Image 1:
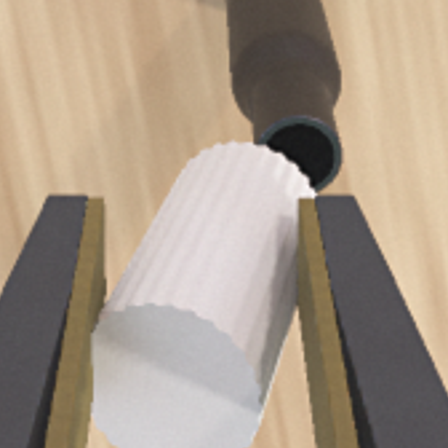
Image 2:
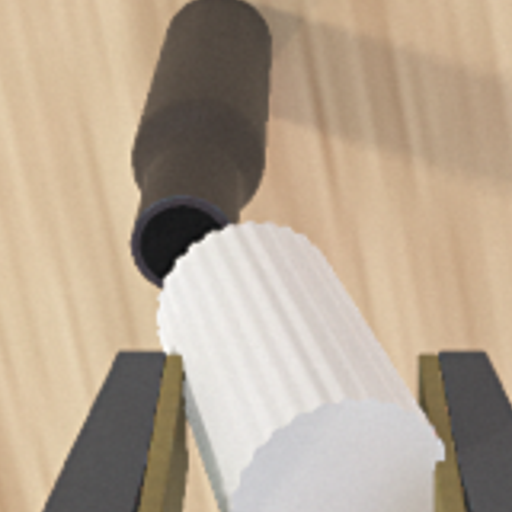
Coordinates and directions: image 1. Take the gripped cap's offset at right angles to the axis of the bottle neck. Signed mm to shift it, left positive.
-7 mm
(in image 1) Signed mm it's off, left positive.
7 mm
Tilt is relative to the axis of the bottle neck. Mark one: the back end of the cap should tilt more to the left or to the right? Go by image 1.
right
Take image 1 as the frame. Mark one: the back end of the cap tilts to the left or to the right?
left
